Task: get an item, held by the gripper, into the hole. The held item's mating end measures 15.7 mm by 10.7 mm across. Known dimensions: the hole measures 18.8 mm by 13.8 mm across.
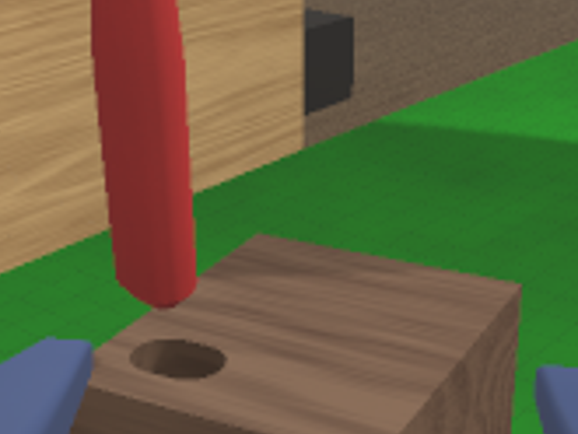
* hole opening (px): (177, 358)
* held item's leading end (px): (157, 294)
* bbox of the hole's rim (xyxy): [129, 338, 226, 380]
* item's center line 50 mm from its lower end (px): (137, 58)
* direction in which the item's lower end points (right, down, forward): [-0.03, 0.77, 0.64]
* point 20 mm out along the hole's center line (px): (172, 259)
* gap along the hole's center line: 13.0 mm
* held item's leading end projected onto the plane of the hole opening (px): (161, 357)
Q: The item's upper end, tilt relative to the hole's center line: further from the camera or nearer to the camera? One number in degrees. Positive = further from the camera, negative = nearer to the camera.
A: -17
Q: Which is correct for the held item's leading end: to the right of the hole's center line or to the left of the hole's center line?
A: left
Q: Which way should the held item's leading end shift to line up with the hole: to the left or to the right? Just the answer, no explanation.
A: right
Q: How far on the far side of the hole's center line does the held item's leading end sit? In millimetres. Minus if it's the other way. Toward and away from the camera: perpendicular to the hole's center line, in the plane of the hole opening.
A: 0.7
